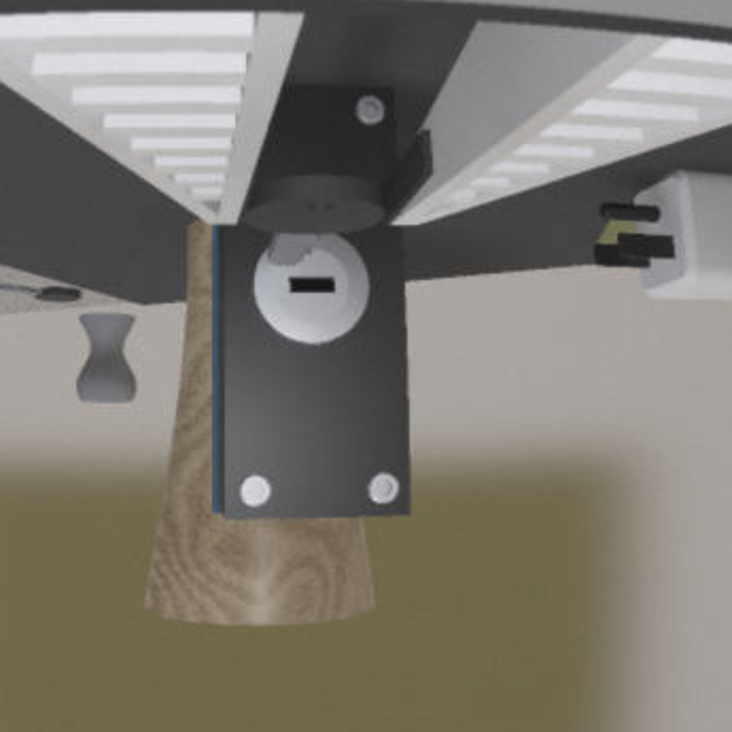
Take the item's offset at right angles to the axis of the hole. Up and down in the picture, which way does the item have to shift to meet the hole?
Down

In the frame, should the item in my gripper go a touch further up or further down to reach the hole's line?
down

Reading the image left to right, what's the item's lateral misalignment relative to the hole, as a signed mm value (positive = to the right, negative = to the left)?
-4.5 mm

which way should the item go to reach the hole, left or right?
right
